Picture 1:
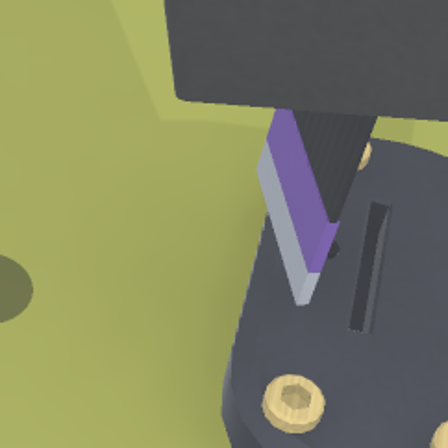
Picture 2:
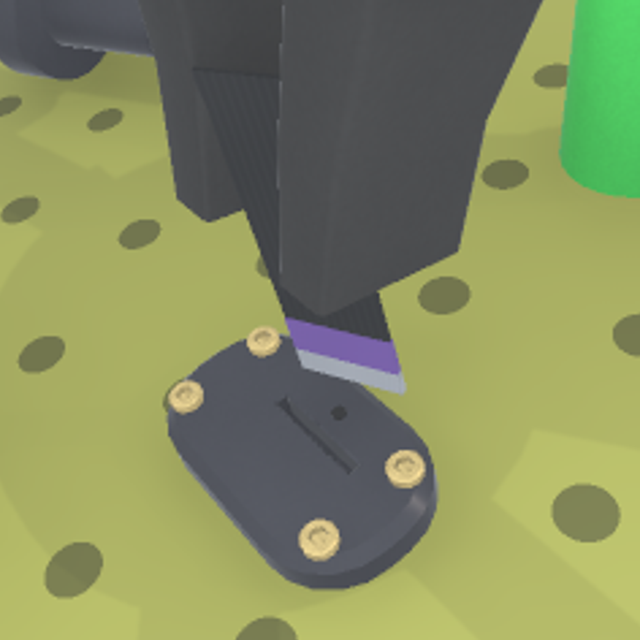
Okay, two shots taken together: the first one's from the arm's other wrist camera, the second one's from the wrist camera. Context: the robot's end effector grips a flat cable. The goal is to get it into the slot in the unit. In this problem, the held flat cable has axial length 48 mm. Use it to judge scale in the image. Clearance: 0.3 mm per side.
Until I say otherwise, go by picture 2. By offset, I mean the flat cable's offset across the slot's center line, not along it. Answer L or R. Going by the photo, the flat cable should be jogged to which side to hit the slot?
L
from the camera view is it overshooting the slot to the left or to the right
to the right
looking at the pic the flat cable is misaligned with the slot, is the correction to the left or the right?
to the left
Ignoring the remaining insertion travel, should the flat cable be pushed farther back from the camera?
No.
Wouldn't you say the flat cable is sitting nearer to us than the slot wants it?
No
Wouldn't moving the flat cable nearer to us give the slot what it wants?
Yes
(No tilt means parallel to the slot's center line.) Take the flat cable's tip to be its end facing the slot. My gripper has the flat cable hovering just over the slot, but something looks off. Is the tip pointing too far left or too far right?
Too far right.
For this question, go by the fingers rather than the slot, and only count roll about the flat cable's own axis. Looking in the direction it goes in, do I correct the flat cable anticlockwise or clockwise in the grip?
clockwise
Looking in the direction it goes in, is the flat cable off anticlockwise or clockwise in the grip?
anticlockwise
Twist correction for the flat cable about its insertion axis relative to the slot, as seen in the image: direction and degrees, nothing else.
clockwise 23.6°
